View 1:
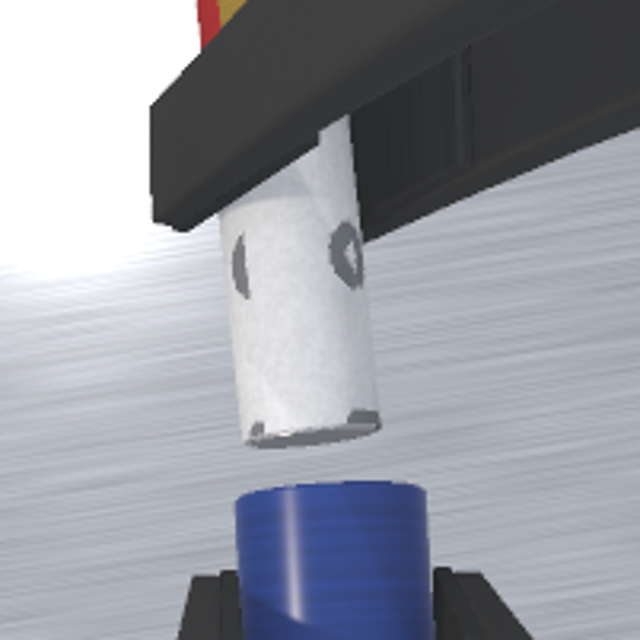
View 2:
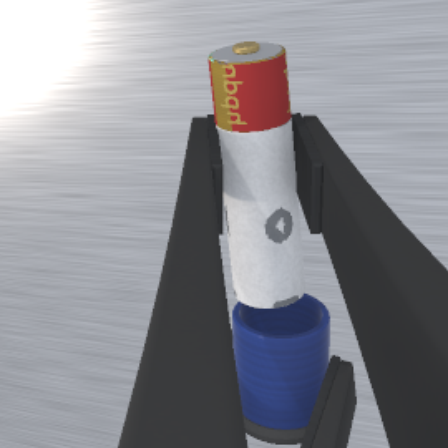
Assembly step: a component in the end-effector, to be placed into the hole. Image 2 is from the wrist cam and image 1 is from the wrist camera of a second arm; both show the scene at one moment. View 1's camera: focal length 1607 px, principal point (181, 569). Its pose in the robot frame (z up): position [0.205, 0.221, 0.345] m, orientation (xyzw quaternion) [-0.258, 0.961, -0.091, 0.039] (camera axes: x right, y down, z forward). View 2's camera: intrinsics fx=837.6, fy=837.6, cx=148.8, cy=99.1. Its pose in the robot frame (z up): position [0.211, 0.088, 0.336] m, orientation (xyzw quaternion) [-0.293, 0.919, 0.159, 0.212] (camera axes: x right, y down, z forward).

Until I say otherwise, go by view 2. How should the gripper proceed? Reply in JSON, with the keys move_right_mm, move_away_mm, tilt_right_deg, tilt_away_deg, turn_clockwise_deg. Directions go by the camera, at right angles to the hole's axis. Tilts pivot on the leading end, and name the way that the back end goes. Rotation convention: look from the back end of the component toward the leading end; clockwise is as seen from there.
{"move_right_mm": 2.1, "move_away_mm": 1.1, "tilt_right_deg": 4, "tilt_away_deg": 1, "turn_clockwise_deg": 0}
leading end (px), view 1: (312, 438)
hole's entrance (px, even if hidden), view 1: (329, 494)
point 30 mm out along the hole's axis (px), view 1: (314, 209)
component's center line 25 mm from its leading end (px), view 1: (286, 198)
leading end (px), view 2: (269, 290)
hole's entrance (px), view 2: (280, 312)
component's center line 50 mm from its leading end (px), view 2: (246, 51)
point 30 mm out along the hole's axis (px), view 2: (278, 175)
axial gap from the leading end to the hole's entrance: 5.6 mm
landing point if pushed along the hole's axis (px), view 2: (270, 315)
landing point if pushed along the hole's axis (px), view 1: (315, 492)
